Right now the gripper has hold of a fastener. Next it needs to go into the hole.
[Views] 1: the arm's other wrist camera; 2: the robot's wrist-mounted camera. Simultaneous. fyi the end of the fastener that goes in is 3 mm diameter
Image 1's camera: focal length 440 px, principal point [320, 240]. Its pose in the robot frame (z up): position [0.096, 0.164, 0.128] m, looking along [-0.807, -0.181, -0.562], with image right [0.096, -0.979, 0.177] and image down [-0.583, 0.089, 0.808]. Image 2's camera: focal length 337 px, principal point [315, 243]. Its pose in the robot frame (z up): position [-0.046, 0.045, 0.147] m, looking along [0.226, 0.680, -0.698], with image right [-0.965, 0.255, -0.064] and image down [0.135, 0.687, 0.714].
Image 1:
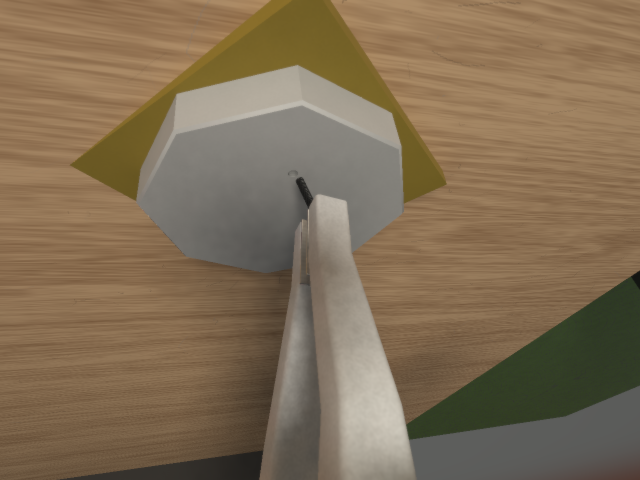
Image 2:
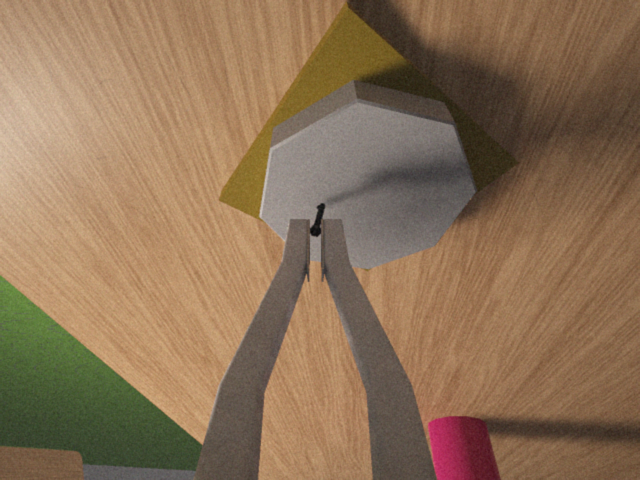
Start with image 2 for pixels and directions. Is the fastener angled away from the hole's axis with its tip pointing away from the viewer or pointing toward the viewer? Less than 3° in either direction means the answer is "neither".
Away
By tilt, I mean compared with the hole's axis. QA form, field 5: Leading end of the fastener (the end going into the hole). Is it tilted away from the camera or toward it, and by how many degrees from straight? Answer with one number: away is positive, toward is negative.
12°
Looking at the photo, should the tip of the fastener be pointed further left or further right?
It should be pointed further left.
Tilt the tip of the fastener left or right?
Left
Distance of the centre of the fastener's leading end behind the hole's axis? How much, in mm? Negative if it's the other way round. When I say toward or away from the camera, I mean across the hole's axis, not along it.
-2.5
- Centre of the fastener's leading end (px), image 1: [299, 180]
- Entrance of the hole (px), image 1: [293, 173]
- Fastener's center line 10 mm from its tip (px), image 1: [309, 200]
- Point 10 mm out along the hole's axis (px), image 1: [295, 196]
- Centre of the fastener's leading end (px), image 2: [322, 205]
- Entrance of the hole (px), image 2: [320, 207]
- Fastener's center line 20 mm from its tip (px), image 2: [315, 229]
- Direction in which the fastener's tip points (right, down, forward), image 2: [0.15, -0.59, 0.79]
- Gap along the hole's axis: 1.5 mm
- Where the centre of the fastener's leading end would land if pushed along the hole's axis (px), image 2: [322, 203]
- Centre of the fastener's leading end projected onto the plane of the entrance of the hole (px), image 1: [299, 176]
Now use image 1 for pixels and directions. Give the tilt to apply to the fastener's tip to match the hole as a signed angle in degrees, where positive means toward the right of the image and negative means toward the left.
+14°
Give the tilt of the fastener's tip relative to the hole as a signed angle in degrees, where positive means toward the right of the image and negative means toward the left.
-14°
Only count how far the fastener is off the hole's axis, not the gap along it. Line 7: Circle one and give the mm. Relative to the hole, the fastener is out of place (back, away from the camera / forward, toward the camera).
Back, away from the camera, 1.9 mm
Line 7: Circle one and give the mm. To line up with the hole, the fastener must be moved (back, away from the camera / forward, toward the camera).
Forward, toward the camera, 1.9 mm
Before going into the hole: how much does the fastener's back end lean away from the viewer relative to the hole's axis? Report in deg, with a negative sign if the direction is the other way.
-4
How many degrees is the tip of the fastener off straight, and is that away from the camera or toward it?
4°, away from the camera
